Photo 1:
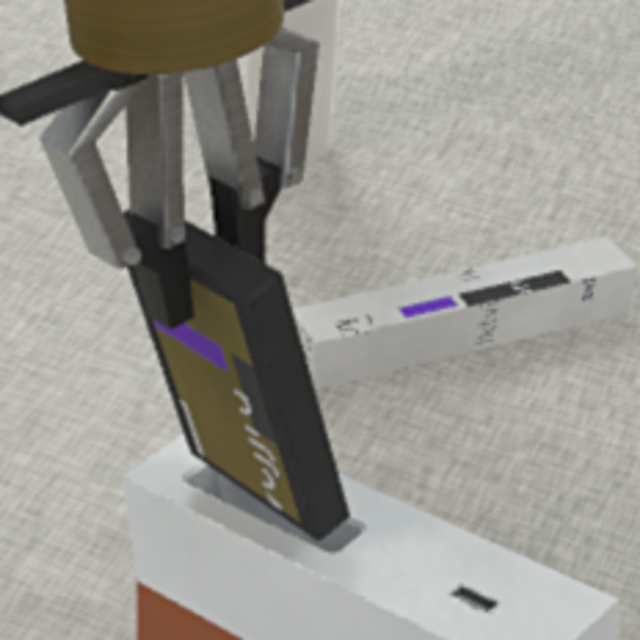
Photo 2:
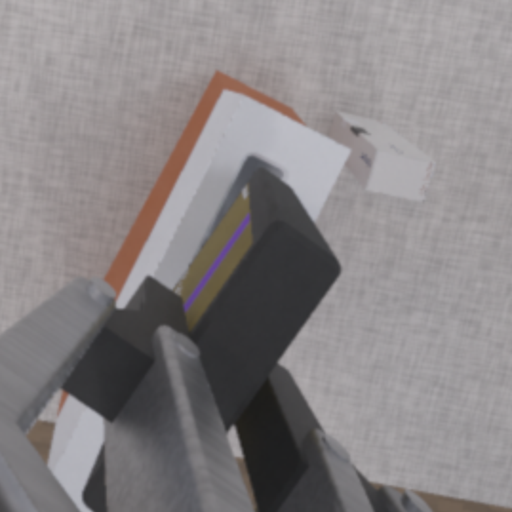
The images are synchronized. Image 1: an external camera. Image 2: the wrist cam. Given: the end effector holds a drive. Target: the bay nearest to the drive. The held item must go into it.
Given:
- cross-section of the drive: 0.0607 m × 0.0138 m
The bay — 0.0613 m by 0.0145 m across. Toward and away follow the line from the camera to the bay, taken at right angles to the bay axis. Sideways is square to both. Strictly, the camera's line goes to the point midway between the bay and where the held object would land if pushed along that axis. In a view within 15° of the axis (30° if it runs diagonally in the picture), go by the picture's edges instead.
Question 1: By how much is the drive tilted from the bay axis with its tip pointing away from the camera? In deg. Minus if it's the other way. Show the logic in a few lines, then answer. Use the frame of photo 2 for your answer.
Tip at (224, 251)
50 mm back along its center line: (218, 300)
If it were straight, that would be at (258, 317)
The difference has a component of 31.8 px nearer to the camera
At about 4.07 px/mm, that's 31.8 / 4.07 = 7.8 mm
Its tail end leans asin(7.8 / 50) = 9° that way, so its tip points further from the camera
Final answer: +9
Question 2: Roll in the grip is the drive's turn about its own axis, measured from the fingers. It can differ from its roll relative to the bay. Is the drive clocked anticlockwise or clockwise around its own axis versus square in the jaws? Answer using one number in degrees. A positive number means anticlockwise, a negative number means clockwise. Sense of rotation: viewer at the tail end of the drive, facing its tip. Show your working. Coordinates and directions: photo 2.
Across its tip, its midline runs from (210, 241) to (239, 262)
Square in the fingers, that would run from (210, 241) to (239, 262)
So it's rolled about 0°
Final answer: 0
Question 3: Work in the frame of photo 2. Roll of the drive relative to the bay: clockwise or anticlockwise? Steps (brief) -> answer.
Across its tip, its midline runs from (210, 241) to (239, 262)
Matched to the bay, that would run from (209, 243) to (240, 260)
So it's rolled about 8° clockwise
Final answer: Clockwise
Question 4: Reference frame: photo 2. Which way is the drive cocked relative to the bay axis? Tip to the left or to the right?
Right
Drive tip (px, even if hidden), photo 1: (268, 484)
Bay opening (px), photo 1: (271, 501)
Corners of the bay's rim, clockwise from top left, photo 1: (182, 478), (214, 456), (365, 527), (333, 551)
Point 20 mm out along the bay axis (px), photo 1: (264, 448)
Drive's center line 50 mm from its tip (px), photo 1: (230, 365)
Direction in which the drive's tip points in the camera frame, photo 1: [0.30, 0.77, 0.57]
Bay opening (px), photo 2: (228, 242)
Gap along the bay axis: 8.5 mm
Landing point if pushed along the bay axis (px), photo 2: (220, 243)
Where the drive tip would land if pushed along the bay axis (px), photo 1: (270, 507)
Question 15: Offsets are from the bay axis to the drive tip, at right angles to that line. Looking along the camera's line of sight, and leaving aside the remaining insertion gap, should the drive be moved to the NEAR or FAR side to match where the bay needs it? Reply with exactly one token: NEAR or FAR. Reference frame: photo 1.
FAR
